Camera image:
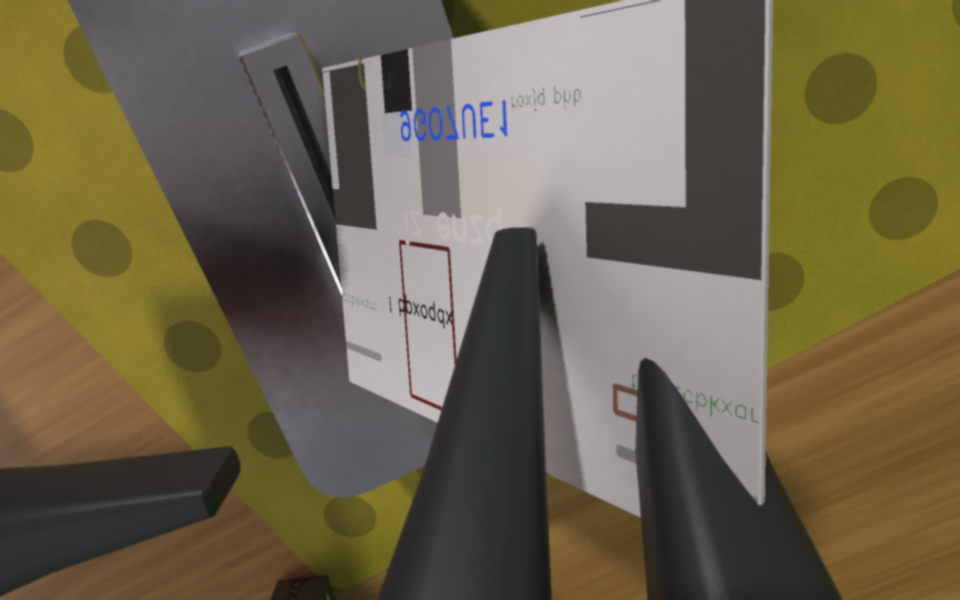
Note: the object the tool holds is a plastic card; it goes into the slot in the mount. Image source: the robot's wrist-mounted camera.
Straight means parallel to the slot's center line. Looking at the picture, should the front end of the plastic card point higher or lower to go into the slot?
higher

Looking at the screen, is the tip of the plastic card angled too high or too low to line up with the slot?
Too low

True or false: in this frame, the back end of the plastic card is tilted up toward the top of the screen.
True

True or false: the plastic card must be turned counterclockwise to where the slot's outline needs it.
True

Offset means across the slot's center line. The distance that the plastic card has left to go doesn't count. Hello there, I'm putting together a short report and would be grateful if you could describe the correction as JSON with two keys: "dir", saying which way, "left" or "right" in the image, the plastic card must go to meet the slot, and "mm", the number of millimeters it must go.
{"dir": "right", "mm": 1.4}

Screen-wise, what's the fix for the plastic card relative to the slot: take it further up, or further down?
Take it further up on the screen.

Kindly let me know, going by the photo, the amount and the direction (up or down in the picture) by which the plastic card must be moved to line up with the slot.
Up, 0.6 mm

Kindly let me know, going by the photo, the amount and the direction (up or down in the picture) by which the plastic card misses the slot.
Down, 0.6 mm

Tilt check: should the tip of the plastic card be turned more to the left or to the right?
right
